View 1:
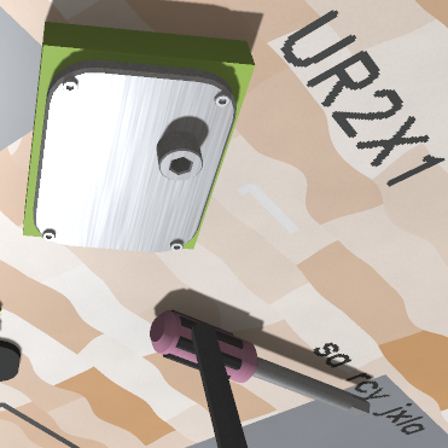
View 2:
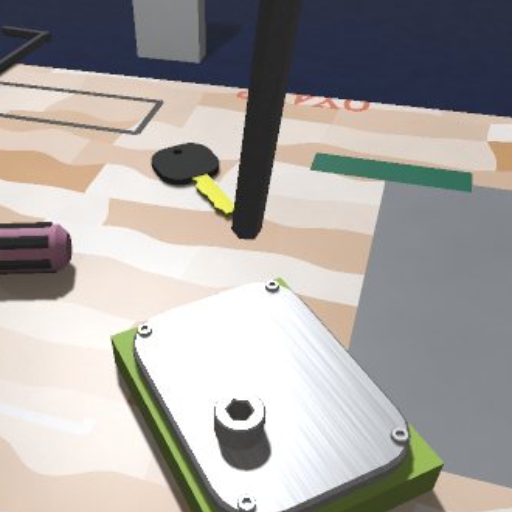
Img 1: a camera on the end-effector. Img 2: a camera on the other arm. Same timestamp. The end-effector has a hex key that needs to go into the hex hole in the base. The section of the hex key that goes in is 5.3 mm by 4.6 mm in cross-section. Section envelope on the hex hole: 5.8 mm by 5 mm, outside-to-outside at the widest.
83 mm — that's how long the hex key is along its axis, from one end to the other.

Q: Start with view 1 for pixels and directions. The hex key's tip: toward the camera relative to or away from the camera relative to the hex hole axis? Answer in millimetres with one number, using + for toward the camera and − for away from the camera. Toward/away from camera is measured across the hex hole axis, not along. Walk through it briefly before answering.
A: View 1: leading end at (202, 329), hex hole at (181, 166)
View 2: leading end at (246, 230), hex hole at (239, 409)
Let g be the gap along the axis, d the offset away from view 1's camera, and s the offset to the right in view 1
s ≈ -1.5 mm
In view 1 it looks 34.6 mm out along the axis: 0.7 g + 0.71 d = 34.6
In view 2 it looks 0.2 mm across the axis (right is positive): -0.74 d - 0.67 s = 0.2
Solving: g = 48.3 mm, d = 1.1 mm
Final answer: -1.1
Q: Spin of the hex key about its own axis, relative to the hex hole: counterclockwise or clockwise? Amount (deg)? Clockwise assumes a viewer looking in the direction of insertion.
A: 5° counterclockwise
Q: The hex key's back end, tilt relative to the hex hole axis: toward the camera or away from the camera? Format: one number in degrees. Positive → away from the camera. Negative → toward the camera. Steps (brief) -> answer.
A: If it were straight, the hex key would be seen about 57° from end-on
It's seen about 47° from end-on
Its back end leans 57 - 47 = 10° toward the camera, so its leading end points away from the camera
Final answer: -10
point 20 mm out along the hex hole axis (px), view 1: (191, 223)
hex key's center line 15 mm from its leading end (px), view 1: (217, 388)
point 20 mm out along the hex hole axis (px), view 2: (241, 349)
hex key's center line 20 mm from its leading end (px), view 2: (260, 138)
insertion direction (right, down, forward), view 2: [0.04, 0.71, 0.70]
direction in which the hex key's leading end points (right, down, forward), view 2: [-0.03, 0.58, 0.82]
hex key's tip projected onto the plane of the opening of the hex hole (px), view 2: (240, 403)
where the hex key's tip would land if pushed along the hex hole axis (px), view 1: (175, 169)
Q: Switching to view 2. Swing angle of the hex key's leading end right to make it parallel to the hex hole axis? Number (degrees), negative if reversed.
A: 5
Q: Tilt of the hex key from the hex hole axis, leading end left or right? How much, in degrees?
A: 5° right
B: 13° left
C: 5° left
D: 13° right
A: C
